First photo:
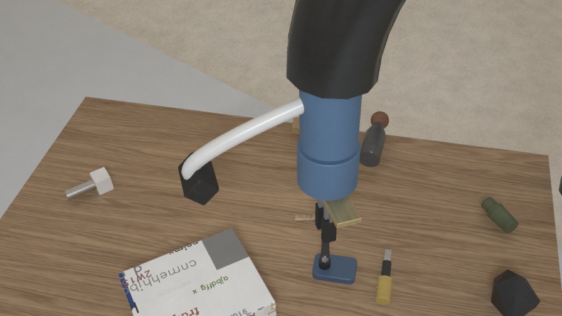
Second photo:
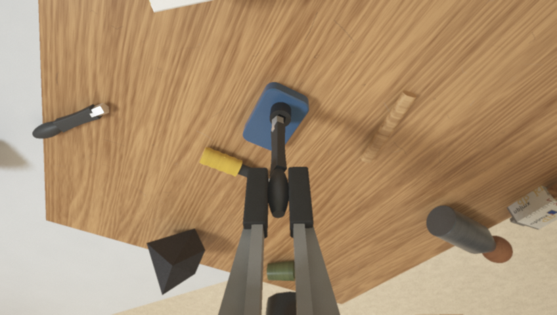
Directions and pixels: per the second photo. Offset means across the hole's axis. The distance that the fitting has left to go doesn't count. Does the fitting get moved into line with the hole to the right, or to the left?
right
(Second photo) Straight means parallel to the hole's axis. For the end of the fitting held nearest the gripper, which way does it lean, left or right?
right
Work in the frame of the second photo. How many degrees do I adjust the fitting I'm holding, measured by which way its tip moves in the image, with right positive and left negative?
3°
